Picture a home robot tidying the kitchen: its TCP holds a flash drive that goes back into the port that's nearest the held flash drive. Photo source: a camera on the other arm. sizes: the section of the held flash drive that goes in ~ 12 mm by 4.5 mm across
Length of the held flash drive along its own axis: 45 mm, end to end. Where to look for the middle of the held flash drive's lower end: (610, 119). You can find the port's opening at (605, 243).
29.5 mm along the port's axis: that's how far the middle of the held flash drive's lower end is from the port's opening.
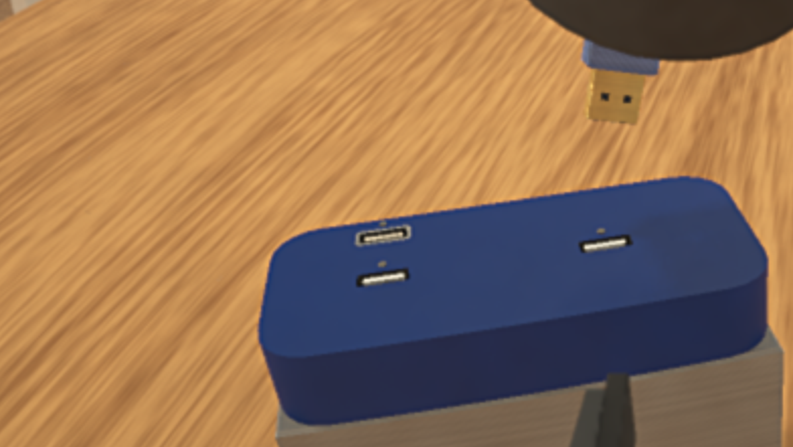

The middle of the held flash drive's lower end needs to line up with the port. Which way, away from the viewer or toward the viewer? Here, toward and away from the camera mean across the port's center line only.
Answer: toward
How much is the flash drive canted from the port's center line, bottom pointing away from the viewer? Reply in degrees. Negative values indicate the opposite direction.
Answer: -11.1
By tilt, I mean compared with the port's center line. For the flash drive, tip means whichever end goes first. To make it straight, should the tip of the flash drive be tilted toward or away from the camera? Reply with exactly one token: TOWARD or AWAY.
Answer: AWAY
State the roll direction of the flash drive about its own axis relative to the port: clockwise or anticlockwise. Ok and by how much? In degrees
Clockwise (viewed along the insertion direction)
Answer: 0.0°
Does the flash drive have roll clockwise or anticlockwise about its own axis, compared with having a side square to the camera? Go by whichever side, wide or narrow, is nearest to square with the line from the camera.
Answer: anticlockwise
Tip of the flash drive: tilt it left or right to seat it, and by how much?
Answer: Right by 12.9°
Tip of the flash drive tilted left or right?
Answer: Left
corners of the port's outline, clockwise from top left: (577, 241), (629, 233), (634, 244), (581, 253)
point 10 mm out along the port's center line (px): (602, 206)
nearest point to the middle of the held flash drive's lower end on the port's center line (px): (597, 131)
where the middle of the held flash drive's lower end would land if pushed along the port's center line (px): (617, 230)
